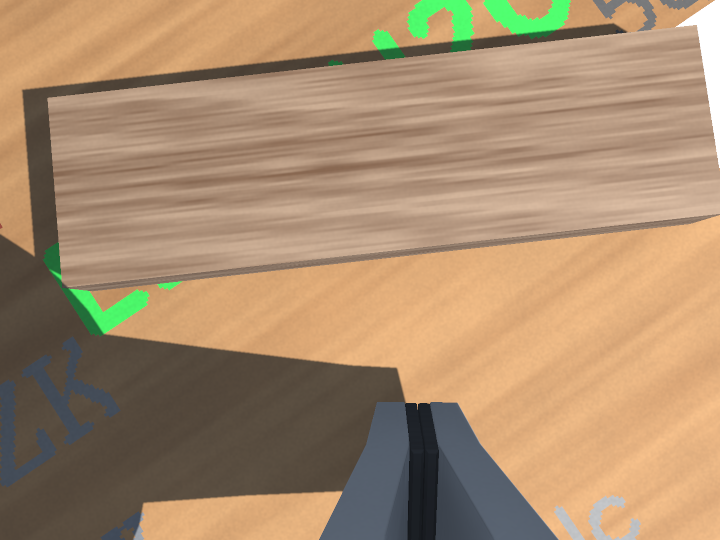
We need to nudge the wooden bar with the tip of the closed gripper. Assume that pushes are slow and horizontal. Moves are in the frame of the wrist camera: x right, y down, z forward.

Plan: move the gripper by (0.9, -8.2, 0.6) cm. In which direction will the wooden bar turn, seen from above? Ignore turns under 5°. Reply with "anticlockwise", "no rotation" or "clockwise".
anticlockwise

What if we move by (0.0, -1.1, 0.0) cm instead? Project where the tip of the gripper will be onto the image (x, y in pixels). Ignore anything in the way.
(416, 402)
